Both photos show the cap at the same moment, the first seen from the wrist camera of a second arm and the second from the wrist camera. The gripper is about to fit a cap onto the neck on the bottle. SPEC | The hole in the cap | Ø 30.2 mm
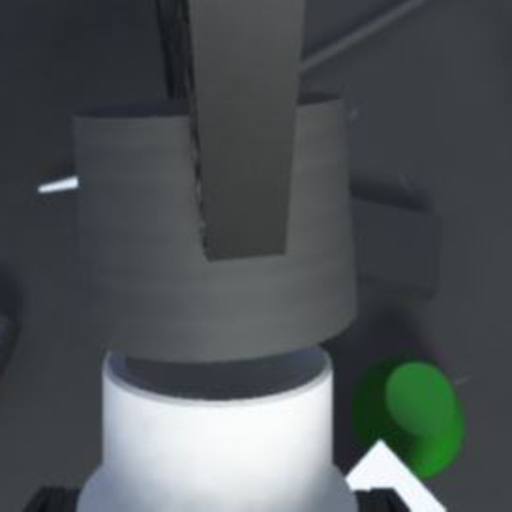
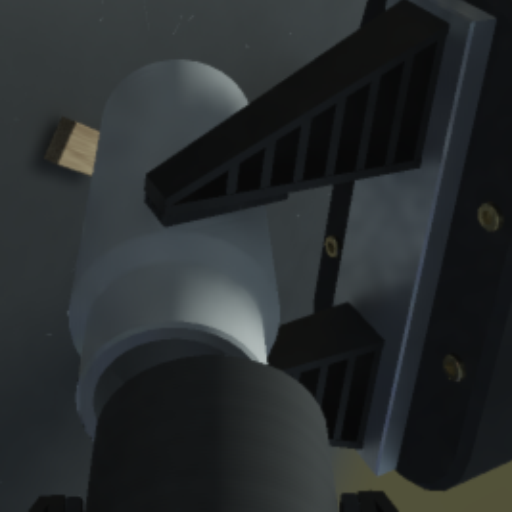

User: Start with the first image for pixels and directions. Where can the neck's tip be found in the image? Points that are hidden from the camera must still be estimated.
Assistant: (217, 356)

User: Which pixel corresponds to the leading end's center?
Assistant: (221, 314)

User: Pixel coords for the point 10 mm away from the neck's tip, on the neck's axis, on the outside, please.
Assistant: (217, 277)

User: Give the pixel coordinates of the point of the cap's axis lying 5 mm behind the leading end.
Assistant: (219, 273)

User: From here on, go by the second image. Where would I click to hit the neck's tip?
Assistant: (173, 402)

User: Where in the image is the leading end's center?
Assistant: (211, 439)

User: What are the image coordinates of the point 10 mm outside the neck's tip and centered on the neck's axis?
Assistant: (172, 458)

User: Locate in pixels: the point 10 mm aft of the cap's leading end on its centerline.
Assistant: (211, 504)

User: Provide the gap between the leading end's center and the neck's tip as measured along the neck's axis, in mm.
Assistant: 7.0 mm

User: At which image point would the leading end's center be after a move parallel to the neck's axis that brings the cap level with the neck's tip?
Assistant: (209, 402)

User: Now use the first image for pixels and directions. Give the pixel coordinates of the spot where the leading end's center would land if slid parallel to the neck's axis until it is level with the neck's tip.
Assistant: (221, 372)

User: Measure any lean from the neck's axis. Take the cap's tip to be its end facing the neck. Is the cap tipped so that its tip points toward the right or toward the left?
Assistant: Its tip points toward the right.

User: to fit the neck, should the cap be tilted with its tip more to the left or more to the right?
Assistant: left

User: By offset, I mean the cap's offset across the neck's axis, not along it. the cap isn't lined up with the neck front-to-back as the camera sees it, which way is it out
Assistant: forward, toward the camera
